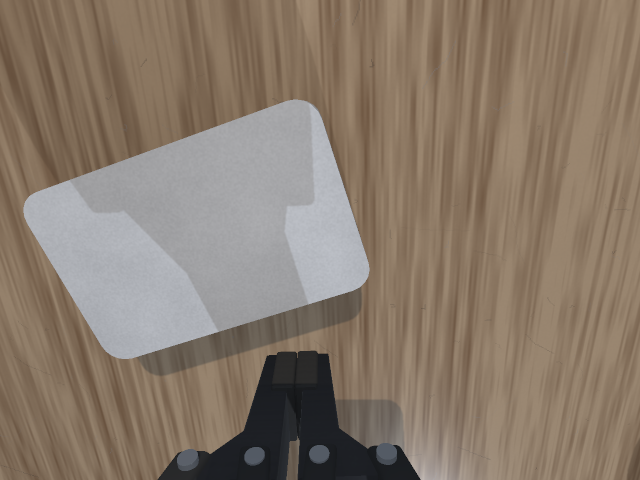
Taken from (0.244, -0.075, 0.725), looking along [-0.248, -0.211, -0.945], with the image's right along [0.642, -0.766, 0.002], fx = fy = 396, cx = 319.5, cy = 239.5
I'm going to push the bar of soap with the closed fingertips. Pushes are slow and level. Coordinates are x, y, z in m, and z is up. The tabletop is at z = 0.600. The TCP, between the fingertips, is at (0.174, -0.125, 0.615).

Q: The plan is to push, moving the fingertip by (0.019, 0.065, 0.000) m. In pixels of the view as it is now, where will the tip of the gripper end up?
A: (162, 213)

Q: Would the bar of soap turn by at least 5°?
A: Yes.
